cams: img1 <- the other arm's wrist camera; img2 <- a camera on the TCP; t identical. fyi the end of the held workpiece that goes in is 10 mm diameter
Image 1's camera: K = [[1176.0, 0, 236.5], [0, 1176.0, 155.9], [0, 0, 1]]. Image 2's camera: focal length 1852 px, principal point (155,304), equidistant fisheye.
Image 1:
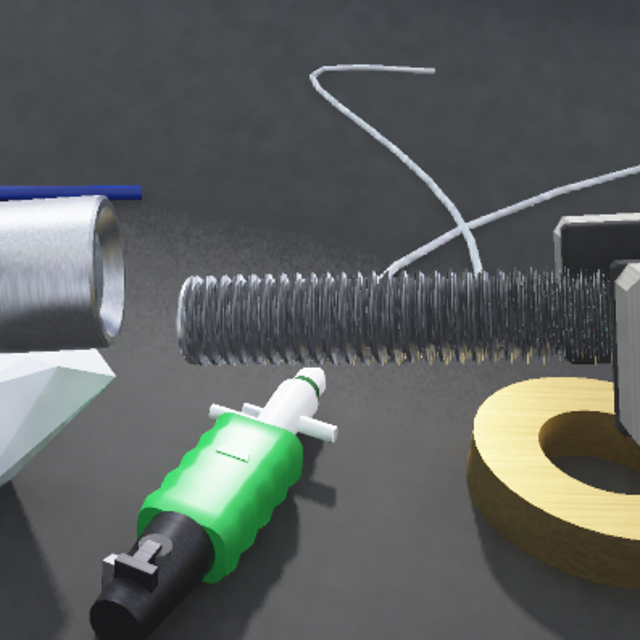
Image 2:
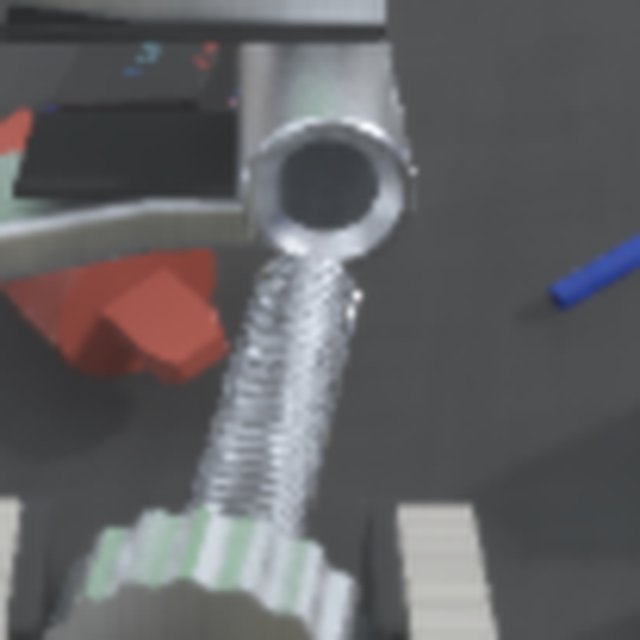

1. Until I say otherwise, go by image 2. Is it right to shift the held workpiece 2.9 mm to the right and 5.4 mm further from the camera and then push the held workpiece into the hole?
Not yet. That move goes the wrong way. Swing the held workpiece's tail end 10° to the right, pivoting on its leading end. Move the held workpiece 2.9 mm to the right and 5.4 mm nearer to the camera. Then guide it straight in.
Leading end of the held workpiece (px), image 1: (190,320)
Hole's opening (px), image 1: (110,270)
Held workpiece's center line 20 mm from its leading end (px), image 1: (370,317)
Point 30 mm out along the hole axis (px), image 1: (379,254)
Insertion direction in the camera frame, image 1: [-0.99, 0.07, 0.11]
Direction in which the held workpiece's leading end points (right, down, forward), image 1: [-0.96, 0.05, 0.28]
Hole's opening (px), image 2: (328,196)
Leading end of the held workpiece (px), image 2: (306,293)
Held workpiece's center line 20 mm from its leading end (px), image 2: (275,413)
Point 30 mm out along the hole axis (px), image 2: (345,367)
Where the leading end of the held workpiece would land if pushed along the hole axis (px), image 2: (302,246)
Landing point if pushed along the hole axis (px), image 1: (110,325)
